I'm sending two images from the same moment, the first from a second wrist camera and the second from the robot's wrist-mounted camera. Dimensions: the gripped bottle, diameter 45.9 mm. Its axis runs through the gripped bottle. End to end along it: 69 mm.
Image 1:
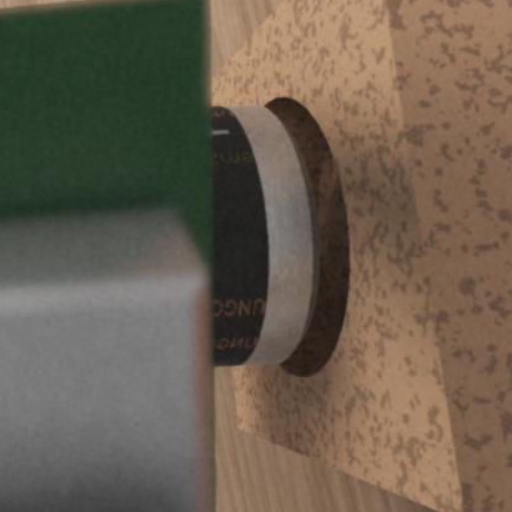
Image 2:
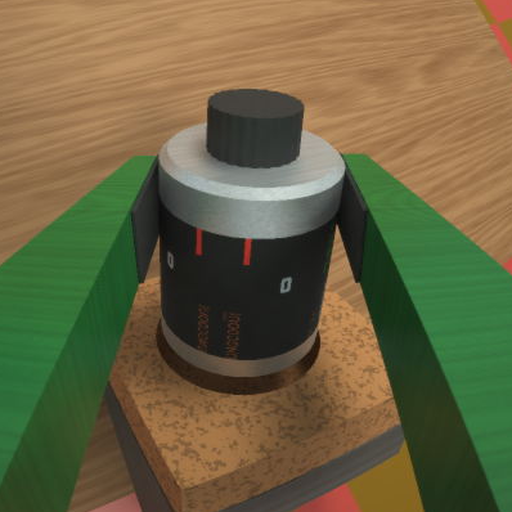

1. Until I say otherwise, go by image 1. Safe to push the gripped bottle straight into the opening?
Yes. It's lined up and straight, so slide it straight in.
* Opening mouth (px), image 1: [282, 234]
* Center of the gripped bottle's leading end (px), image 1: [267, 232]
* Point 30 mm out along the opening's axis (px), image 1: [114, 240]
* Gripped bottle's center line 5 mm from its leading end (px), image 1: [239, 233]
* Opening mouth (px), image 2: [238, 333]
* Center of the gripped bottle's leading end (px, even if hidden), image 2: [239, 325]
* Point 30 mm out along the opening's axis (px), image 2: [245, 251]
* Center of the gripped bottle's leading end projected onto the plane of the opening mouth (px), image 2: [238, 331]
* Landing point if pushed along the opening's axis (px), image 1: [280, 232]
